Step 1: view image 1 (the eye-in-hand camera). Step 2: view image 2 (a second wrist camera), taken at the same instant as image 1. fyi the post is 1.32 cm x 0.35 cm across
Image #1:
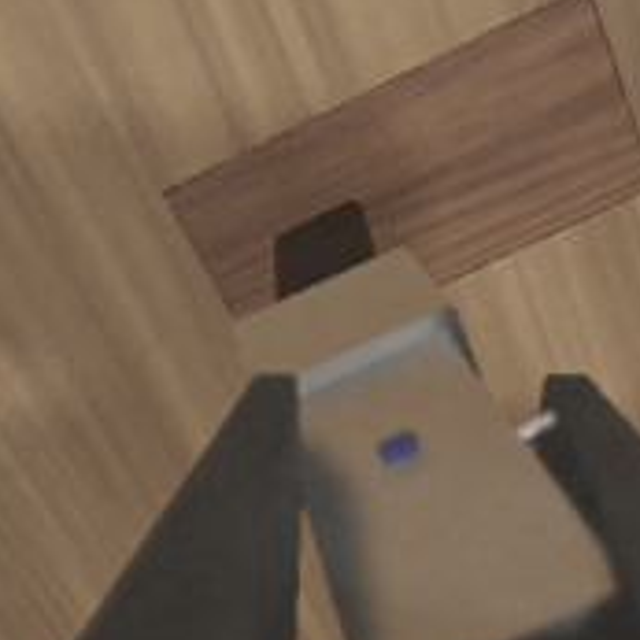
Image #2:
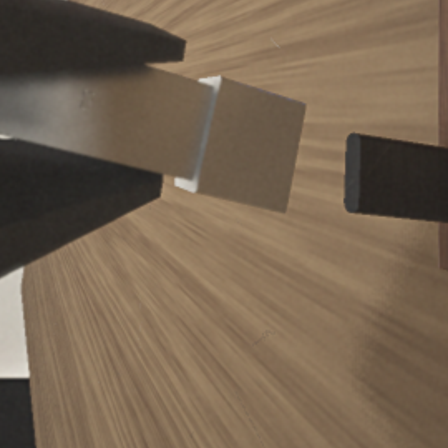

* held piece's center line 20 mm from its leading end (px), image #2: (176, 126)
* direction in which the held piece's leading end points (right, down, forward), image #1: [-0.21, -0.42, 0.88]
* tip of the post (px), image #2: (352, 172)
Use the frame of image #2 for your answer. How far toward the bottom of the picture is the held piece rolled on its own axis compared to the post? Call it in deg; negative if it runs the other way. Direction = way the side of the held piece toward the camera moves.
3
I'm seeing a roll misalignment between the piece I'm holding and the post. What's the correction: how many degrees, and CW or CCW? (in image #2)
3° CCW
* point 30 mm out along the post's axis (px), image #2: (184, 150)
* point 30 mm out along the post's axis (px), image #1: (356, 460)
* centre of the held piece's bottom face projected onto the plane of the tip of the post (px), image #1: (328, 282)
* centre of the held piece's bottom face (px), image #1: (334, 321)
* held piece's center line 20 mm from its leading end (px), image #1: (380, 413)
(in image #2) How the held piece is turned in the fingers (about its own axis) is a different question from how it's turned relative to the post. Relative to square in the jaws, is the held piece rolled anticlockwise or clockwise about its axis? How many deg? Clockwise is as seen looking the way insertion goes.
22 degrees anticlockwise
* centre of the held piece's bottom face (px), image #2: (282, 155)
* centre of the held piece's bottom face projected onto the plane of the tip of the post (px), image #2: (335, 162)
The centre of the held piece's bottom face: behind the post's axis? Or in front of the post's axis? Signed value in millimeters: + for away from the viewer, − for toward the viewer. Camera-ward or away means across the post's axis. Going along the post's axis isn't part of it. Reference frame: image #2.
4.2
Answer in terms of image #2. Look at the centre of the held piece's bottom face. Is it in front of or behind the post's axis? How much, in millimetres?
4.2 mm behind
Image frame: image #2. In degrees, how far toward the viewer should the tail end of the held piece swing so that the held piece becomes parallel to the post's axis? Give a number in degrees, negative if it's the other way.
-2
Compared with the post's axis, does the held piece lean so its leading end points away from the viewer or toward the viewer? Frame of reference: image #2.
away
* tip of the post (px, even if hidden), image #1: (333, 320)
